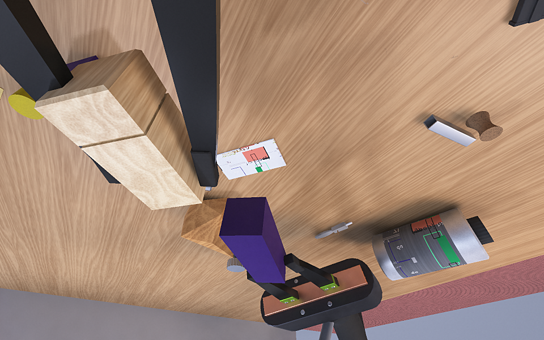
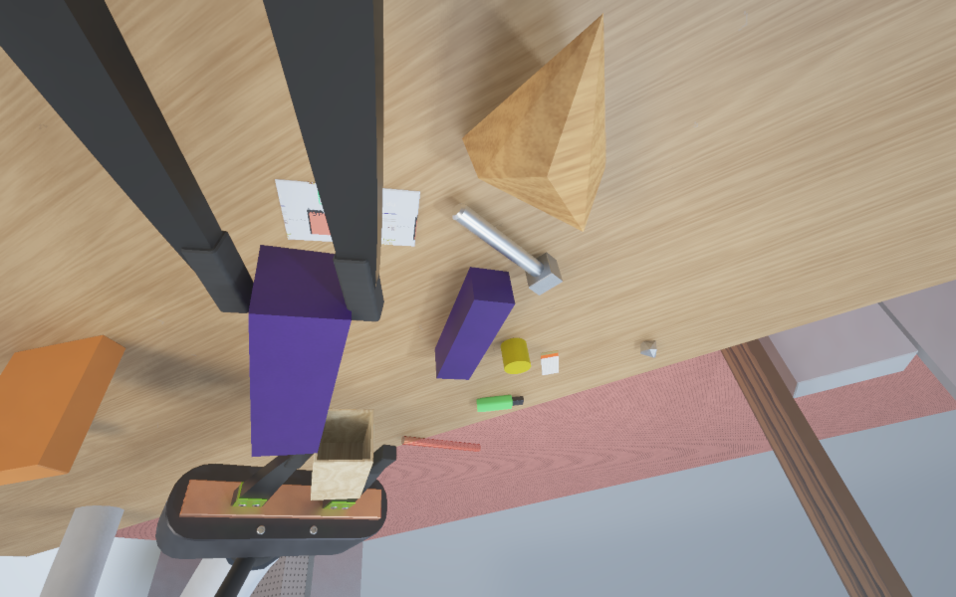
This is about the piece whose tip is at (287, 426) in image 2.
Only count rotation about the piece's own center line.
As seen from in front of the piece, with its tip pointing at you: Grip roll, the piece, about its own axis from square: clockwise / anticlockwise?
clockwise
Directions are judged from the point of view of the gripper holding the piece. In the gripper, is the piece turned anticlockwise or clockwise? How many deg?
anticlockwise, 14°
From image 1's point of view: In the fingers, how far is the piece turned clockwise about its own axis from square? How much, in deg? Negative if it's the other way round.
14
